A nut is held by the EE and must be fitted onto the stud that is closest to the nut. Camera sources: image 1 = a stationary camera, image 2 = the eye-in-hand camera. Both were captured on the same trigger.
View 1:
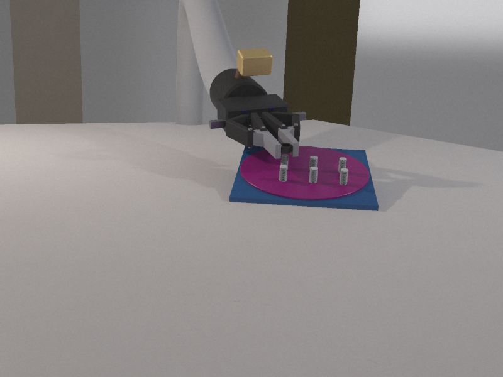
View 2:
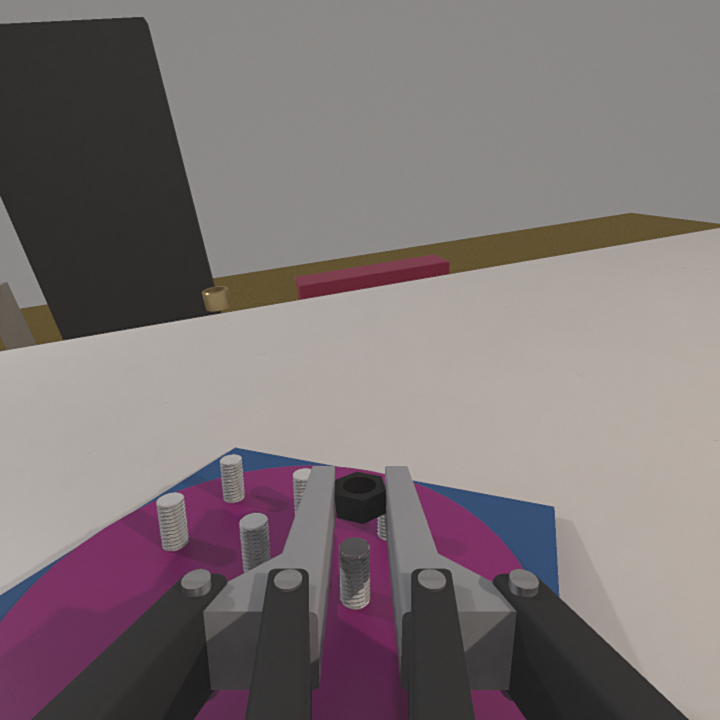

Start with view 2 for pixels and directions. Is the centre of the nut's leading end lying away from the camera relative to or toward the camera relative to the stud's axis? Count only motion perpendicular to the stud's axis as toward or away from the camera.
Away

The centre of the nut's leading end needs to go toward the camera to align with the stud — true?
Yes

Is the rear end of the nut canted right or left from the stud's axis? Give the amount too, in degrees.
1 degree left
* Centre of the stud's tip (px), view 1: [284, 155]
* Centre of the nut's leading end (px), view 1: [285, 151]
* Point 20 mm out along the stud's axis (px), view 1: [285, 137]
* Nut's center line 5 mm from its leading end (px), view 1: [285, 146]
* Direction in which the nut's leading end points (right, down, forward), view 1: [-0.04, 0.90, 0.43]
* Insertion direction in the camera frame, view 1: [-0.02, 0.90, 0.44]
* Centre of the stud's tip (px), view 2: [354, 546]
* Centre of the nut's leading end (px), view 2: [360, 508]
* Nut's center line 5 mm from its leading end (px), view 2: [359, 491]
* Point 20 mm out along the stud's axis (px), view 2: [353, 474]
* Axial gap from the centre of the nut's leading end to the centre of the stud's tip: 7.2 mm
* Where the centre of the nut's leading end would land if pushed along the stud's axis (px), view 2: [360, 532]
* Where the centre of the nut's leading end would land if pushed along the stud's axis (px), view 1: [285, 157]

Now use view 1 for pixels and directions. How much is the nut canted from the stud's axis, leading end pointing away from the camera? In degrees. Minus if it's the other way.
0
